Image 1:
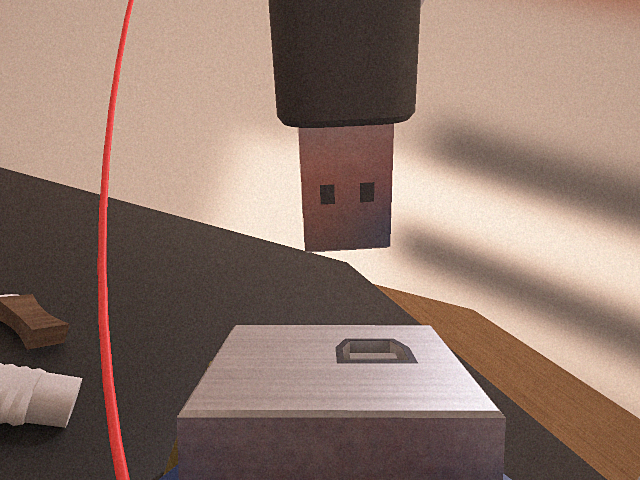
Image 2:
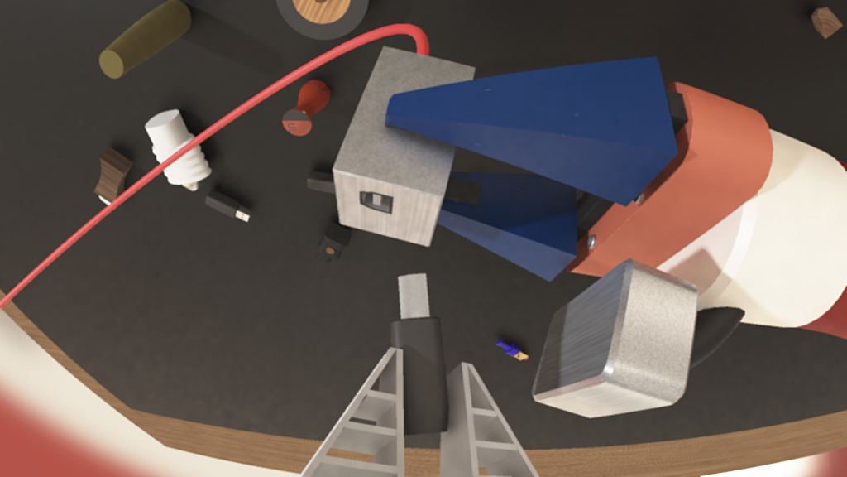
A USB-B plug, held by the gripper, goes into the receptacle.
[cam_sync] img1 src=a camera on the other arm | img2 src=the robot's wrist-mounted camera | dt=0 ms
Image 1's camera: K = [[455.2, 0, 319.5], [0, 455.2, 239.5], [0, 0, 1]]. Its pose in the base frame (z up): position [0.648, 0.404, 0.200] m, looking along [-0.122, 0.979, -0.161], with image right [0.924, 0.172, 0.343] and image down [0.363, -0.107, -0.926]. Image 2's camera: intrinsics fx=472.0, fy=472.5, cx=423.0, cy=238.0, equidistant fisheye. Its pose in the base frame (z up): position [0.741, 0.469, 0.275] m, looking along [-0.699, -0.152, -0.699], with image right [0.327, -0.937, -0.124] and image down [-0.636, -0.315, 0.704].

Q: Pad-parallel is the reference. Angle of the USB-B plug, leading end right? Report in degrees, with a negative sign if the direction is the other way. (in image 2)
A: -13

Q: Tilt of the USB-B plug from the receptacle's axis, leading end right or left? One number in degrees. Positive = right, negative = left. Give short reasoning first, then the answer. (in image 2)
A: Leading end at (411, 278)
30 mm back along its center line: (420, 389)
If it were straight, that would be at (383, 385)
The difference has a component of 37.0 px right
At about 3.91 px/mm, that's 37.0 / 3.91 = 9.5 mm
Its rear end leans asin(9.5 / 30) = 18° that way, so its leading end points left
Answer: -18

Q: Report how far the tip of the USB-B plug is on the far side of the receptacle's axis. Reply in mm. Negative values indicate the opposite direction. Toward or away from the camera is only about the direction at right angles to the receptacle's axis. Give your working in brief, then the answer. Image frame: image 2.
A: Image 2: leading end at (411, 278), receptacle at (376, 201)
Image 1: leading end at (343, 235), receptacle at (373, 350)
Let g be the gap along the axis, d the offset away from image 2's camera, and s the offset to the right in image 2
s ≈ 15.3 mm
In image 2 it looks 16.7 mm out along the axis: 0.89 g + 0.45 d - 0.03 s = 16.7
In image 1 it looks -3.1 mm across the axis (right is positive): -1.0 d + 0.05 s = -3.1
Solving: g = 17.3 mm, d = 3.9 mm
Answer: 3.9

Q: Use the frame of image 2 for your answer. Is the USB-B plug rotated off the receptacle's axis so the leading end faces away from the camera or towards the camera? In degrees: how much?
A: 1 degree towards
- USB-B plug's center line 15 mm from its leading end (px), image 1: (340, 78)
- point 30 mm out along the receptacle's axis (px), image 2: (344, 302)
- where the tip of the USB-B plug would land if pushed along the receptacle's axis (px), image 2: (426, 222)
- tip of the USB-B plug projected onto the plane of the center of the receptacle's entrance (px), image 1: (342, 399)
